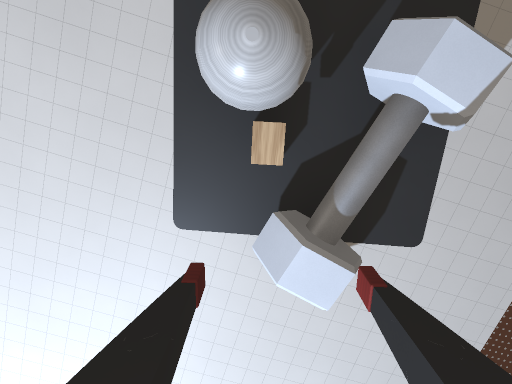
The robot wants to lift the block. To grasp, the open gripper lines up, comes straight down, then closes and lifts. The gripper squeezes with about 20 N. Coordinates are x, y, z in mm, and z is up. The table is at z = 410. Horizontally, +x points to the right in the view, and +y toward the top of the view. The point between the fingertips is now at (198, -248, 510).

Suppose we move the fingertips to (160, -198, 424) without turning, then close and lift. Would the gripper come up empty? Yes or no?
Yes

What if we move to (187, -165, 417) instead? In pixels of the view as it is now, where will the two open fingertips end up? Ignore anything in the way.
(210, 99) and (308, 100)

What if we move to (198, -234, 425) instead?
(226, 195) and (320, 197)

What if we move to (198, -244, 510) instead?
(204, 267) and (357, 270)

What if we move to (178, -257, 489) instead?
(176, 269) and (304, 272)

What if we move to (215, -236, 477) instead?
(245, 224) and (369, 226)

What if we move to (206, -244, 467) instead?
(233, 230) and (348, 233)

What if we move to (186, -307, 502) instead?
(192, 364) and (320, 367)

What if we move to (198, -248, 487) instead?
(213, 251) and (342, 254)
